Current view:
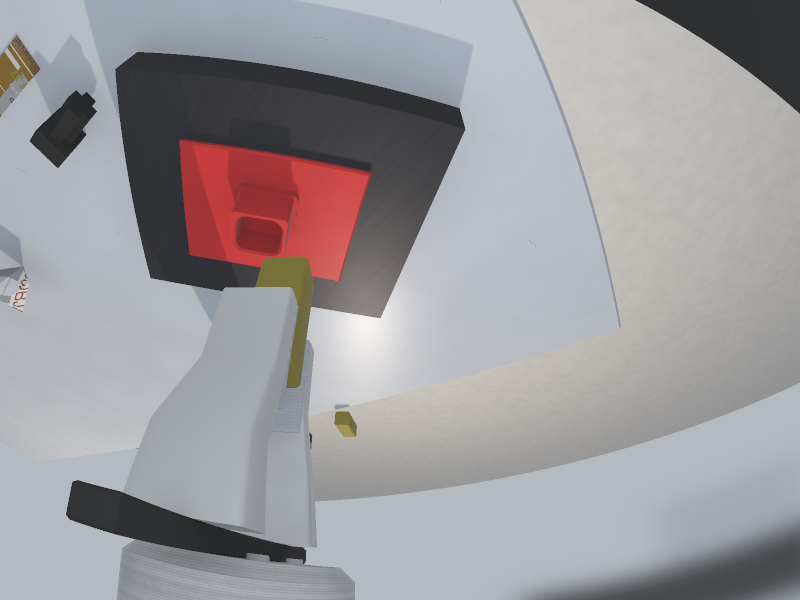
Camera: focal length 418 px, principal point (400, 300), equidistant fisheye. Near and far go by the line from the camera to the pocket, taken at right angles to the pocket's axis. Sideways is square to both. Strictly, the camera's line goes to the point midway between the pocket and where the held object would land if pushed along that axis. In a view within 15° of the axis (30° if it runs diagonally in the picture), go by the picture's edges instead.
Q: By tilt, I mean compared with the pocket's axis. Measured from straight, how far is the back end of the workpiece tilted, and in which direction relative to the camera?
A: 5°, toward the camera
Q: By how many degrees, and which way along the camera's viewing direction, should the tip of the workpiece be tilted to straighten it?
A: 5° toward the camera
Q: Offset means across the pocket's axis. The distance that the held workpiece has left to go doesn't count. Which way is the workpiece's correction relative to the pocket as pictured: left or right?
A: Left
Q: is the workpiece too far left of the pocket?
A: no
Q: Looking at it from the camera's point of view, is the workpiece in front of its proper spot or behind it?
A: front
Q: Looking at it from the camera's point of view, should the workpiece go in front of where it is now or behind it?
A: behind
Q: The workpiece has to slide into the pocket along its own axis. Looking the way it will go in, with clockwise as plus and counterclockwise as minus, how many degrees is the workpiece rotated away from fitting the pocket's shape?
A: -16°
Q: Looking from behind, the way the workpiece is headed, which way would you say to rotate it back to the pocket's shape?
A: Clockwise.
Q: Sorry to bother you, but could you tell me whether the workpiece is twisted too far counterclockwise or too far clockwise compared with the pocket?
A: Counterclockwise
